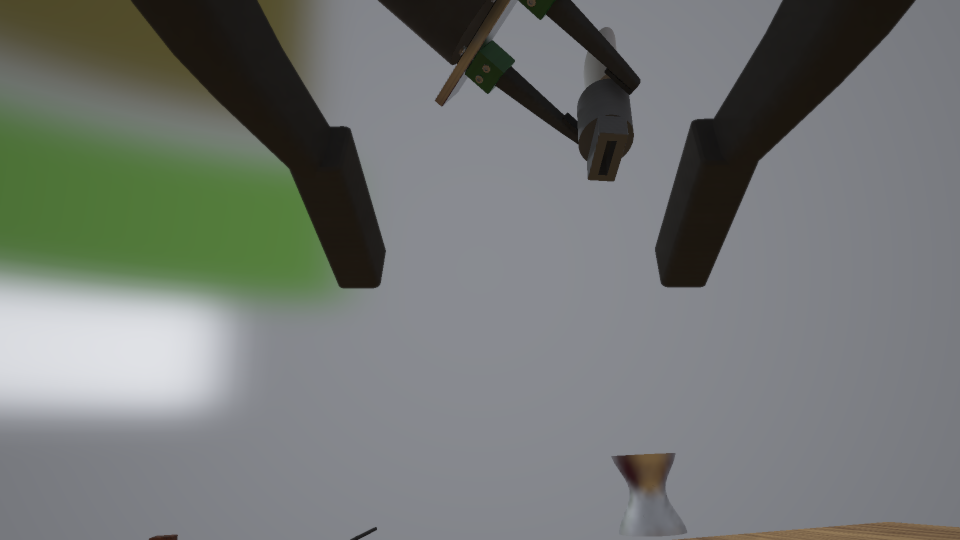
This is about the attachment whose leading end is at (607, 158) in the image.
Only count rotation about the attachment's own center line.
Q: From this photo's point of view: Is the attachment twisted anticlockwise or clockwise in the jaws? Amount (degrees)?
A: 27° anticlockwise

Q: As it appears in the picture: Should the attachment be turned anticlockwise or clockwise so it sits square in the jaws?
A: clockwise

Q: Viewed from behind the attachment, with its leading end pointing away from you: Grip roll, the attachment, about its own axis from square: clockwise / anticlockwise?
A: clockwise
